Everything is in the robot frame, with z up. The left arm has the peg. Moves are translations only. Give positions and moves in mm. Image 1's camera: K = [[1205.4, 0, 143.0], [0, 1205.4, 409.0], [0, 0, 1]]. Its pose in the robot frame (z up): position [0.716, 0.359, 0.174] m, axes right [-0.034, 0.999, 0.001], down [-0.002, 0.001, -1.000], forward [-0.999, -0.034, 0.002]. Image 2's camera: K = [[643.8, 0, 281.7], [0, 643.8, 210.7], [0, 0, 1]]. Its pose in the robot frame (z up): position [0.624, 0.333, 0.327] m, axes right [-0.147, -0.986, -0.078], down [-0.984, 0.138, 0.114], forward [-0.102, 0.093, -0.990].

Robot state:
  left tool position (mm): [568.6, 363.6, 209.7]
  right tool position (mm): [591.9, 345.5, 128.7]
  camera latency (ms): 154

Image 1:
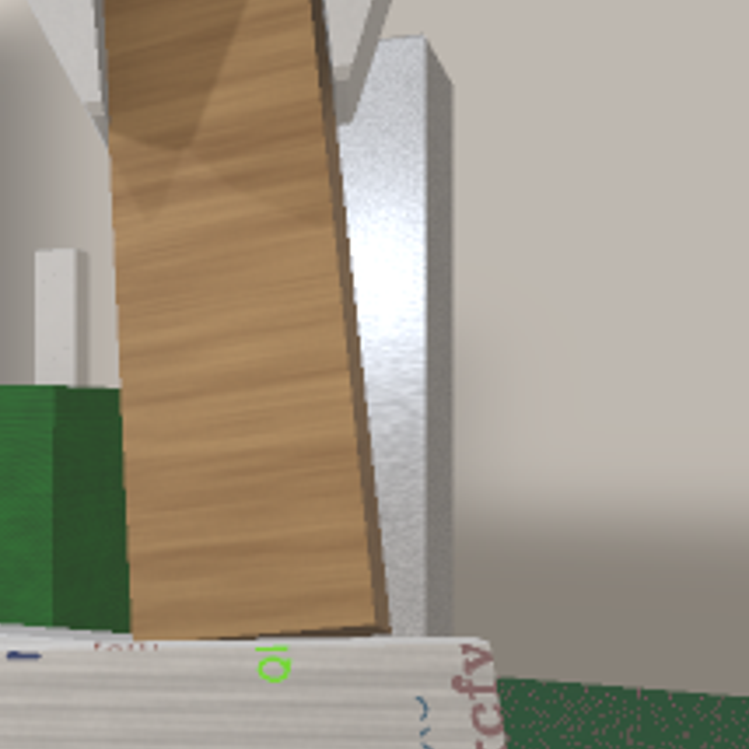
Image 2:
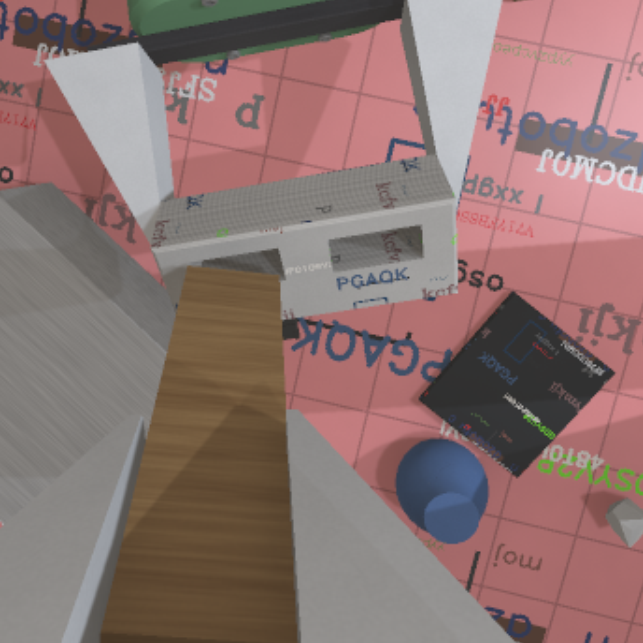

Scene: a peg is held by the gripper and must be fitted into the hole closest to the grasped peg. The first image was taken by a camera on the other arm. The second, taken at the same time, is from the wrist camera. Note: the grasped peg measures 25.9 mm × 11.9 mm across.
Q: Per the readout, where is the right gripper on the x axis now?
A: 591.9 mm
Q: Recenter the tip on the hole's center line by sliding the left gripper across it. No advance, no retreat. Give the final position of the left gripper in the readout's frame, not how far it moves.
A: [570.5, 361.6, 210.7]
